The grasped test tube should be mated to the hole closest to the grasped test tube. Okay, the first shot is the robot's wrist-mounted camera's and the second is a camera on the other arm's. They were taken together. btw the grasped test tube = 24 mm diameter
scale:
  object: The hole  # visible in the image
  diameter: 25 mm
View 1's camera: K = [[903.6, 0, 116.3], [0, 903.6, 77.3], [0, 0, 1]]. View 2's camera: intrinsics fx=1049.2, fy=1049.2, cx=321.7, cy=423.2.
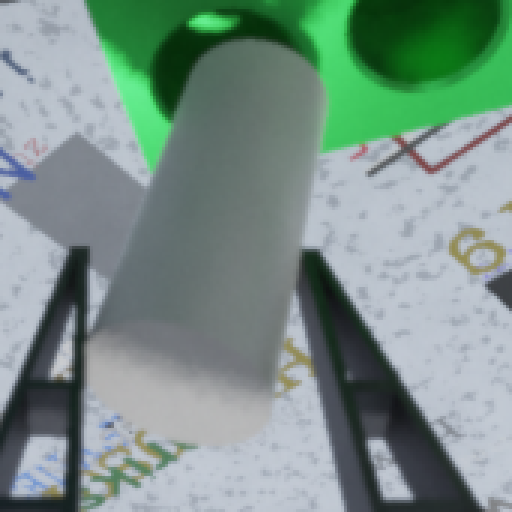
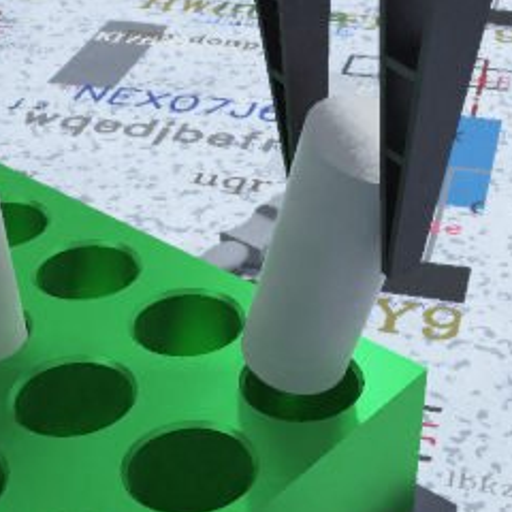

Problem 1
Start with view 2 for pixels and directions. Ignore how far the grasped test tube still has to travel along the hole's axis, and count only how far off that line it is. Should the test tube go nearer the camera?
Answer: Yes
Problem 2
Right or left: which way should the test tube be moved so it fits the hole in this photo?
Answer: right
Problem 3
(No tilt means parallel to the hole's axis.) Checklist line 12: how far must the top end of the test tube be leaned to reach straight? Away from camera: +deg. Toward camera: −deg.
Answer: 11°
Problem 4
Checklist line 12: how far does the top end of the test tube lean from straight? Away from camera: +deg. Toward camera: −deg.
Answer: -11°
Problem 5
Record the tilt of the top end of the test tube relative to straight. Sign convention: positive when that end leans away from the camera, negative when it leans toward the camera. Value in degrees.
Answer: -11°
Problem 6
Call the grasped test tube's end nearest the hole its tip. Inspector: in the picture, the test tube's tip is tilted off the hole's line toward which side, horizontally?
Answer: Left
